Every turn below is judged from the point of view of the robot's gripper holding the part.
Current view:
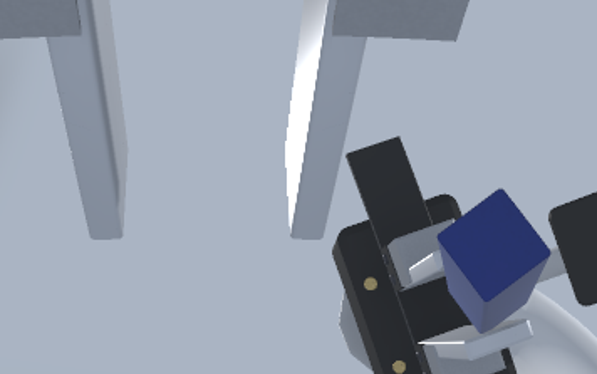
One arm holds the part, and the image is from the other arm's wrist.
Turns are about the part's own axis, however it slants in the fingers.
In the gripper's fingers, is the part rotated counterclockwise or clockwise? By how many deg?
17 degrees clockwise
